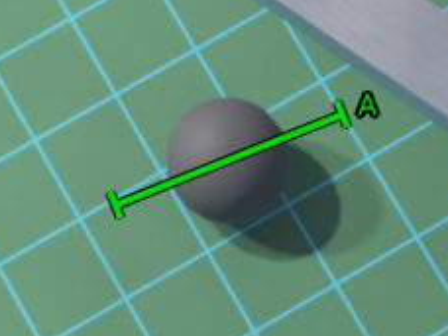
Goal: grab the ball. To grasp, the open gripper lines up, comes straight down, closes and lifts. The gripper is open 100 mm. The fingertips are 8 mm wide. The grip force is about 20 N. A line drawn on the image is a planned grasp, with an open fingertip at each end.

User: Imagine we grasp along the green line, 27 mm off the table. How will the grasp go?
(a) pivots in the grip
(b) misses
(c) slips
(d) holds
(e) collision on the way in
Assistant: d
